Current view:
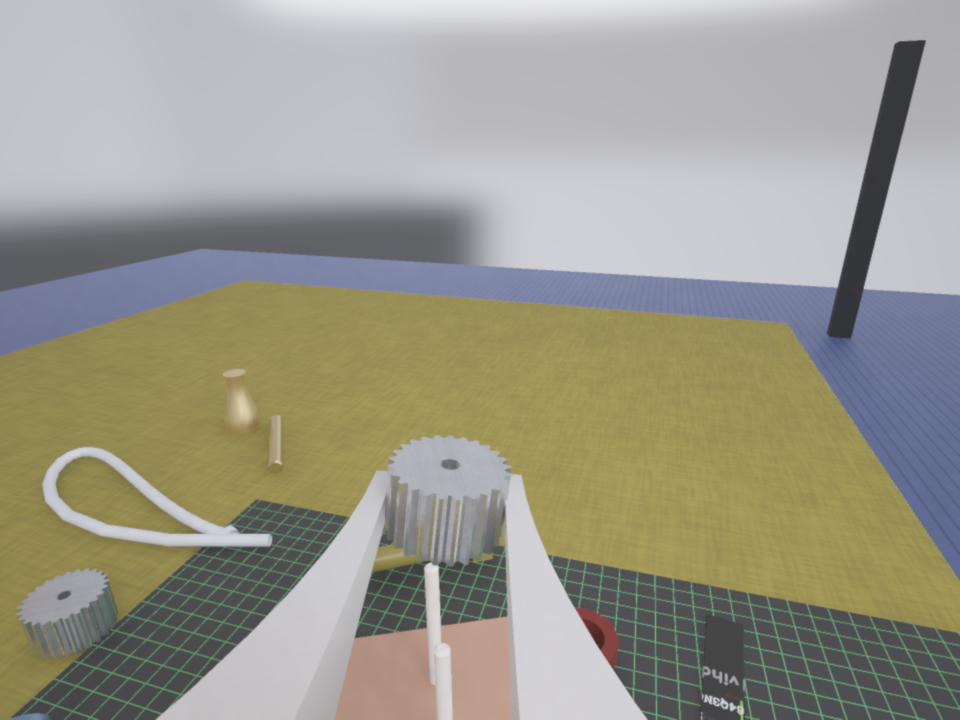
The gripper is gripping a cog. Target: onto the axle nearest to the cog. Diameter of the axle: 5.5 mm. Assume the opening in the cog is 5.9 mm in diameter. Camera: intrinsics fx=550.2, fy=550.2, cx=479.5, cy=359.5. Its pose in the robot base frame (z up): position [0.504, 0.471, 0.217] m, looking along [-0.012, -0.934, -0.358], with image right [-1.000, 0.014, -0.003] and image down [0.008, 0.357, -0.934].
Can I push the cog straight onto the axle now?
Not yet. Tilt the cog's upper end 6.6° left, pivoting on its lower end. Move the cog 2 mm left and 2 mm closer to the camera. Then slide it straight on.
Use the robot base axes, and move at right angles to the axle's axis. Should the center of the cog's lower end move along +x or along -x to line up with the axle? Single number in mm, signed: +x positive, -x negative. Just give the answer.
2
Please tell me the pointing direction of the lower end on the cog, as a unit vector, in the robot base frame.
[0.11, 0.02, -0.99]
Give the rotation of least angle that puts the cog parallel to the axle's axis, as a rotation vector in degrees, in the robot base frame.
[-1, 7, 0]
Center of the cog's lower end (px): (443, 525)
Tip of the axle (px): (442, 647)
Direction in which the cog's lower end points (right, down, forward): [-0.11, 0.94, 0.33]
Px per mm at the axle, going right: 3.1
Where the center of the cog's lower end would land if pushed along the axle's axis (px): (447, 642)
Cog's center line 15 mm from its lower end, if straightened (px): (442, 483)
